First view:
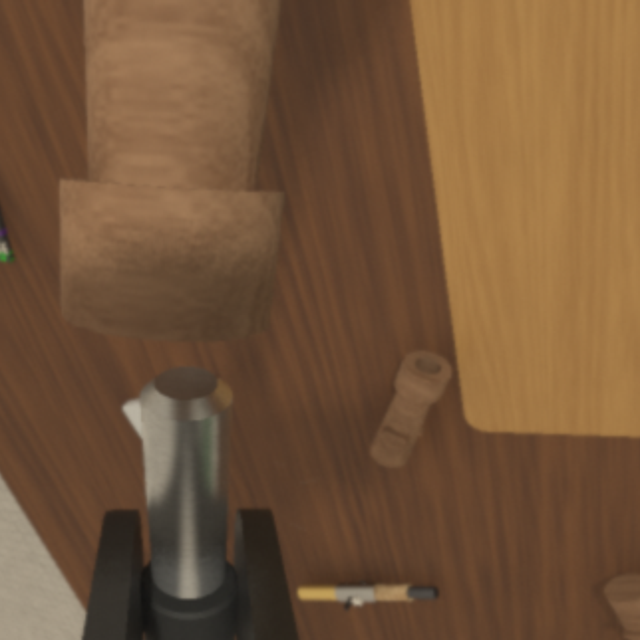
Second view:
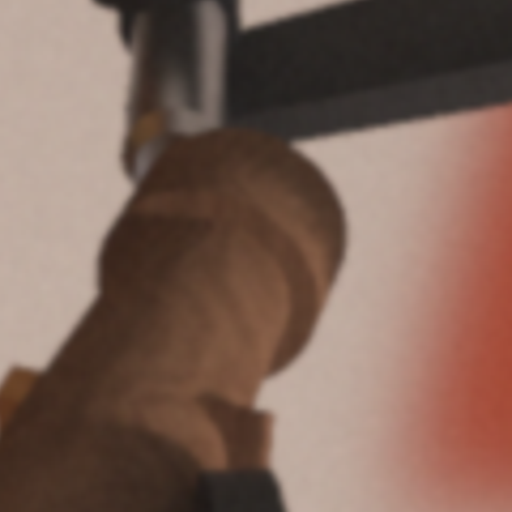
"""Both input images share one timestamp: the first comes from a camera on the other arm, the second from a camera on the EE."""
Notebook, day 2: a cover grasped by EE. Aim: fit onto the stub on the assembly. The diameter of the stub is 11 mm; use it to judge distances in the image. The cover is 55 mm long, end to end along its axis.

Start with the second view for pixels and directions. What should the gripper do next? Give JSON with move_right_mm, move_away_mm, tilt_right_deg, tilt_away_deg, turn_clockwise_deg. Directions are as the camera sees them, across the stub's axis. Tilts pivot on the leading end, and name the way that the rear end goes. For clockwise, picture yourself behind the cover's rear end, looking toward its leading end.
{"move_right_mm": -6.6, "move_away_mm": -0.4, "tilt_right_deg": 16, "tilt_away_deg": 1, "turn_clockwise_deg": 0}
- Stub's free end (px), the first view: (185, 382)
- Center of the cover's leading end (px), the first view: (165, 319)
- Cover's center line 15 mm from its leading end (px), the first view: (174, 151)
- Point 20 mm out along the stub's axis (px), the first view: (183, 206)
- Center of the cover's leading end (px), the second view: (240, 225)
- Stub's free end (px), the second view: (173, 165)
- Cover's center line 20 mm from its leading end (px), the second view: (178, 341)
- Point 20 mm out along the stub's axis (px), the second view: (168, 274)
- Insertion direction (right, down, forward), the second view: [0.10, -0.64, 0.77]
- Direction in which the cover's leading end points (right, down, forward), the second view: [0.37, -0.60, 0.71]
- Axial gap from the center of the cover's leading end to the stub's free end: 11.1 mm
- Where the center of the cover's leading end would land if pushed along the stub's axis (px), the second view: (239, 167)
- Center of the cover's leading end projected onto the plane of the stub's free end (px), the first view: (168, 412)
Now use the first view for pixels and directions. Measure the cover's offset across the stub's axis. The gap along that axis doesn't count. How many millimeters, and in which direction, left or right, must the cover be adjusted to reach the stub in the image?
2.0 mm, right
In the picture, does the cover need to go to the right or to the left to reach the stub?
It needs to go to the right.
